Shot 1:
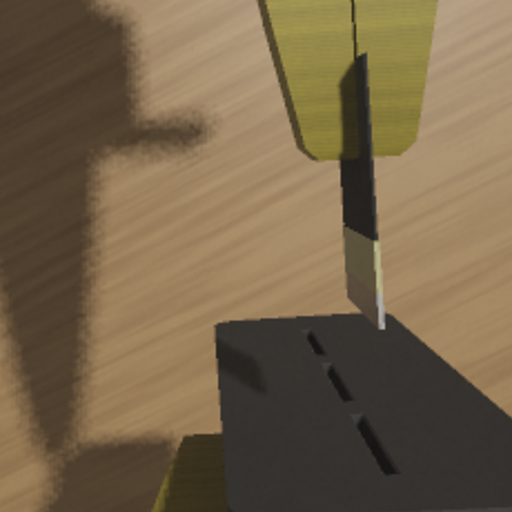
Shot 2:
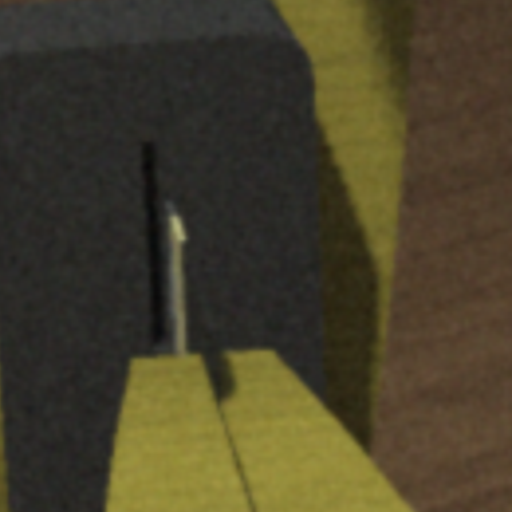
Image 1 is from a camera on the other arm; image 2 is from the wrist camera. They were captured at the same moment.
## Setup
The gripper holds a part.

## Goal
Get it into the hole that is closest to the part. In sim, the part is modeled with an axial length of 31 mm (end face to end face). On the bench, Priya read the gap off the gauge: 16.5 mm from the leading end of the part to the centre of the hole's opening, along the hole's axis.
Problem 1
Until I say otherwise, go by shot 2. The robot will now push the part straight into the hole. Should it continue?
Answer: Yes. It's lined up and straight, so slide it straight in.
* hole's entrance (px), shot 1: (372, 440)
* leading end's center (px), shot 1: (364, 311)
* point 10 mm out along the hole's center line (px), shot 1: (367, 362)
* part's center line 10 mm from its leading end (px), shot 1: (359, 232)
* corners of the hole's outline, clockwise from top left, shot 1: (351, 414), (361, 413), (398, 473), (385, 474)
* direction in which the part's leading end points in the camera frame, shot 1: [0.08, 1.00, 0.06]
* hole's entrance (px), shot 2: (155, 246)
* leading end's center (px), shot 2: (174, 309)
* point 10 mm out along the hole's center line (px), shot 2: (166, 283)
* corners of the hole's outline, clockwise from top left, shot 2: (143, 142), (156, 141), (167, 347), (155, 348)
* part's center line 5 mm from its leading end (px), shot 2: (181, 331)
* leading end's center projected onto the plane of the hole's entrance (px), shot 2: (155, 246)
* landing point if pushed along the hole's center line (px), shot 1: (372, 440)
